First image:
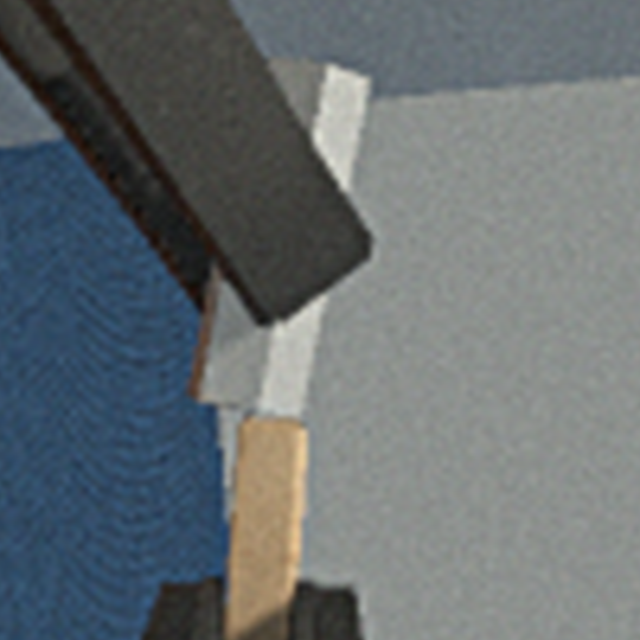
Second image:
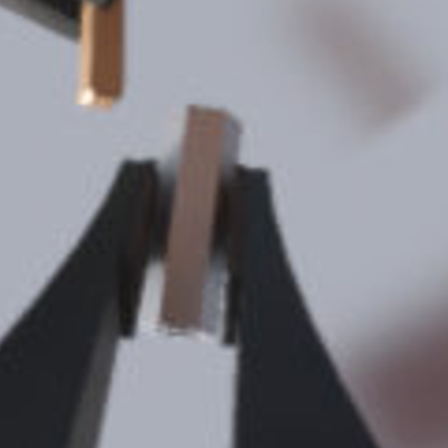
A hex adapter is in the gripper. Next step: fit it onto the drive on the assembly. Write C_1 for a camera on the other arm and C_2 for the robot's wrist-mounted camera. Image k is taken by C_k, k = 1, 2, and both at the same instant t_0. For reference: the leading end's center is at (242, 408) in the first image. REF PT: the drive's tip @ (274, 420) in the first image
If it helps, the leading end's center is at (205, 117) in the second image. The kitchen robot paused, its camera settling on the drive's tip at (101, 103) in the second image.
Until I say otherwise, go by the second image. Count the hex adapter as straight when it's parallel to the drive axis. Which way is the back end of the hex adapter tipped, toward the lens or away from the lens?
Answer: Away from the lens

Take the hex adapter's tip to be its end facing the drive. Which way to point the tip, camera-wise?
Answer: Away from the camera.

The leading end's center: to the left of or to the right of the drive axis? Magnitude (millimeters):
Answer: Right, 18.2 mm

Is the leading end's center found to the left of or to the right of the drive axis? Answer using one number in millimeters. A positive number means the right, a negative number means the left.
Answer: 18.2

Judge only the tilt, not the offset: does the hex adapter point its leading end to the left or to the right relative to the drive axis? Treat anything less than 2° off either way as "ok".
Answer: Right

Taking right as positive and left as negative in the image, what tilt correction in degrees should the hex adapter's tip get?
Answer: -8°

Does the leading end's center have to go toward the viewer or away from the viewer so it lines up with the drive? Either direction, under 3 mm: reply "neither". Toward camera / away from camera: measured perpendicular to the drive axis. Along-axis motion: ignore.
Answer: neither
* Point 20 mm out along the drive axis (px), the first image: (289, 222)
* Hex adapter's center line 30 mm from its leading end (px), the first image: (297, 141)
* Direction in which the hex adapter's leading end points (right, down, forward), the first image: [-0.20, 0.97, 0.17]
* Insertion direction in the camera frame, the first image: [-0.07, 1.00, 0.07]
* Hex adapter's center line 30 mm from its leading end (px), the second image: (183, 285)
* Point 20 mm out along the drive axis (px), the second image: (99, 212)
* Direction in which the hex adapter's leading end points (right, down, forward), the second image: [0.11, -0.96, 0.27]
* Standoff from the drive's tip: 2.1 mm
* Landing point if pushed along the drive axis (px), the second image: (205, 106)
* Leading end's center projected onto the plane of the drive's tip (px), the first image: (241, 427)
